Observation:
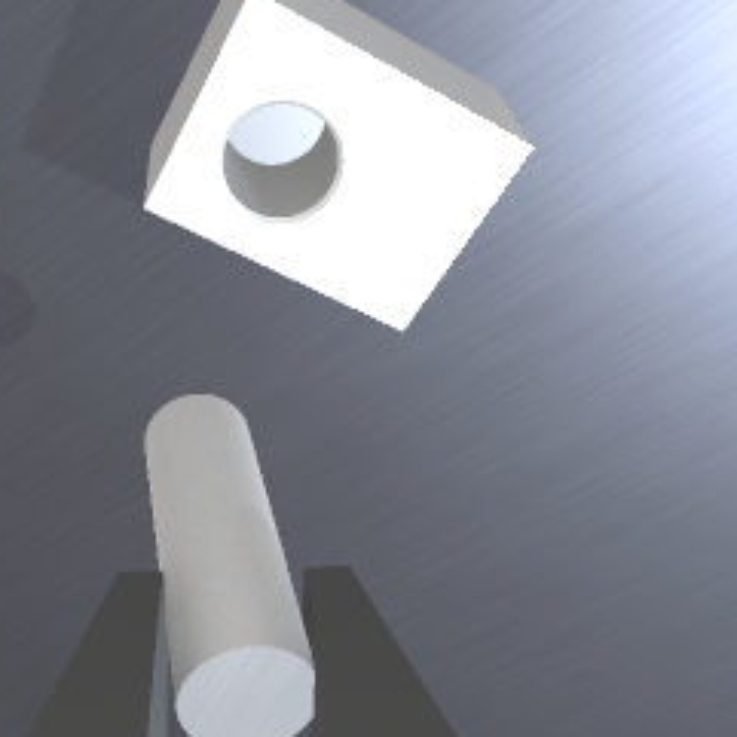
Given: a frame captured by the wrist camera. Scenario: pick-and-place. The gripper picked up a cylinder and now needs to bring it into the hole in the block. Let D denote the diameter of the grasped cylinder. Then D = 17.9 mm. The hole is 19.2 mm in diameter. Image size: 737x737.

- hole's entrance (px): (280, 165)
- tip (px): (197, 440)
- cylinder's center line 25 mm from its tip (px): (213, 524)
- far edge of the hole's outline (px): (281, 220)
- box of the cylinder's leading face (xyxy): [144, 394, 248, 483]
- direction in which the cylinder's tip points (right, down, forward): [-0.12, -0.56, 0.82]
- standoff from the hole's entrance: 22.3 mm
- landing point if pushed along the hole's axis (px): (198, 370)
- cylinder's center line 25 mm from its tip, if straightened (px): (195, 535)

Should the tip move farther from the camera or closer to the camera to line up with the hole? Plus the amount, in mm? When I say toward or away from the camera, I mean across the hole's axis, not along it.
39.0 mm closer

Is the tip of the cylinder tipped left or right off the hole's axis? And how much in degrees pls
7 deg left

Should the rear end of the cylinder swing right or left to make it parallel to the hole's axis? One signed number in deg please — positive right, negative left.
-7

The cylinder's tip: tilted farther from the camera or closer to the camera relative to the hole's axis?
farther
